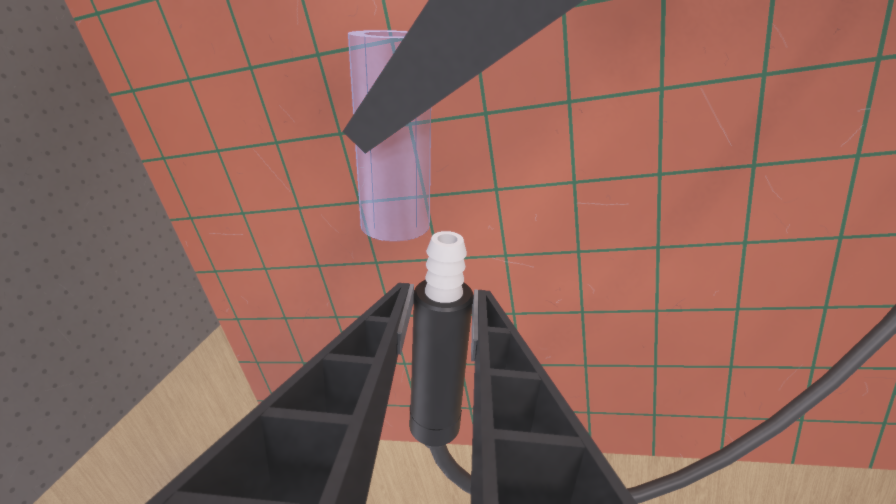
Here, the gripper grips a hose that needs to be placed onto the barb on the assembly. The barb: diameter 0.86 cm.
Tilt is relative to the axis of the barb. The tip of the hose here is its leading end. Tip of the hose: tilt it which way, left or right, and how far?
2° to the left
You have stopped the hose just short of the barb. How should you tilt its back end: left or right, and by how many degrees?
Right, 2°
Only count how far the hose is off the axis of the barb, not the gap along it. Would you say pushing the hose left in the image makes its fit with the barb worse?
Yes
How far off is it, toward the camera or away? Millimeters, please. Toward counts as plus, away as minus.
-1.9 mm
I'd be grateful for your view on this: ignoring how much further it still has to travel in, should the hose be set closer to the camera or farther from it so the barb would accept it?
closer
